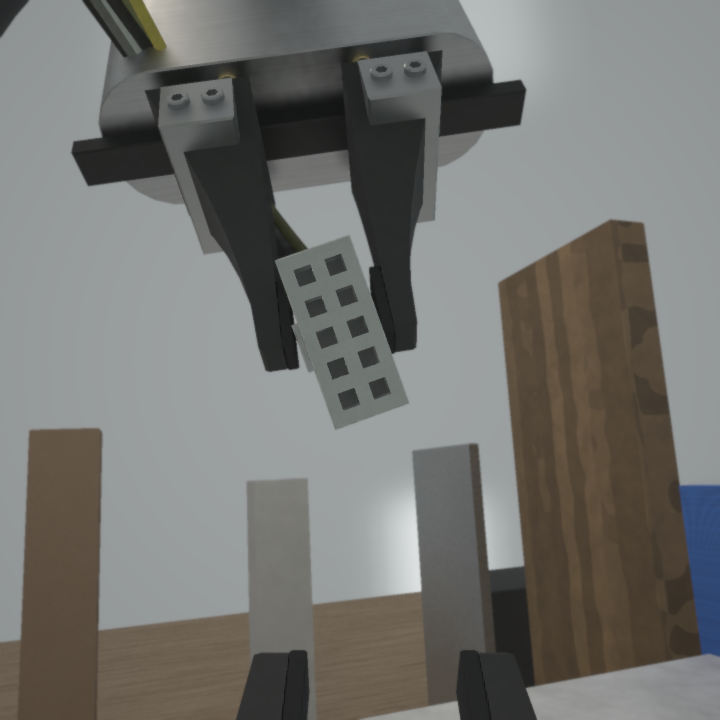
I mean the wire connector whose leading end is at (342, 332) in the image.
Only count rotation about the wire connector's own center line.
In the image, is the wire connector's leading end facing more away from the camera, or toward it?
Toward

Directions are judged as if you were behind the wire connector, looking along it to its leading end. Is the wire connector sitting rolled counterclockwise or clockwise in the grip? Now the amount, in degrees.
Clockwise, 11°

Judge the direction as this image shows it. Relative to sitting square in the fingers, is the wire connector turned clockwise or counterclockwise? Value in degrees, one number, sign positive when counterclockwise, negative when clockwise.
11

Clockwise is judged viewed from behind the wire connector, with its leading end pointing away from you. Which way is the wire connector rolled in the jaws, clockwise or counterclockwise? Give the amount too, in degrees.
Clockwise, 11°
